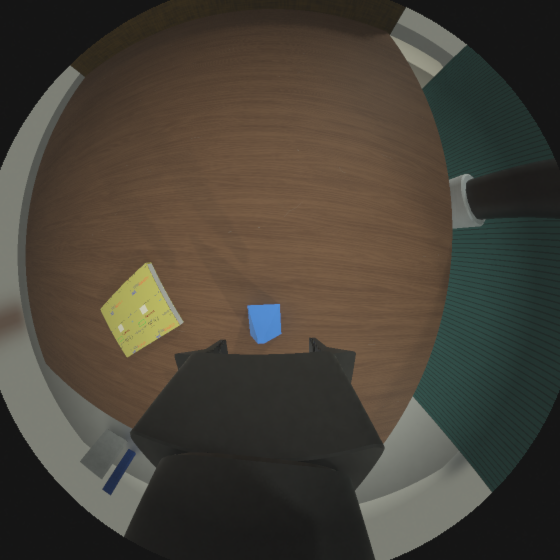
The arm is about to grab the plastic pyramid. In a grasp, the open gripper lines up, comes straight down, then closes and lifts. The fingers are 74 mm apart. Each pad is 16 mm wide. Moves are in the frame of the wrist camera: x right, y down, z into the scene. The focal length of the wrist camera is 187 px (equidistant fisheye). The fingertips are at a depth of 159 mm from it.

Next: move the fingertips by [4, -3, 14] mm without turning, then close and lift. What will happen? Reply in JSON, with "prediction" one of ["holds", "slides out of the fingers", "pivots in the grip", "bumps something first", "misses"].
{"prediction": "holds"}

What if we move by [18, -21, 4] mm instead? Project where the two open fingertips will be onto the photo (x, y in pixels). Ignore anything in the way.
[246, 324] and [327, 320]

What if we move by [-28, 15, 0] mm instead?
[201, 359] and [278, 361]

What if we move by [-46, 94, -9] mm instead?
[194, 421] and [260, 428]
